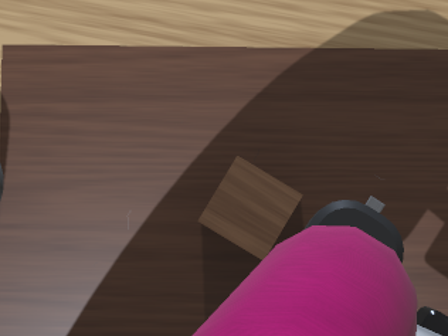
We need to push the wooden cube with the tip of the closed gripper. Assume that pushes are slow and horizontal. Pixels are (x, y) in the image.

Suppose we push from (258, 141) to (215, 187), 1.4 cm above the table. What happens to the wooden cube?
It slides, and turns counterclockwise by about 45° (seen from above).
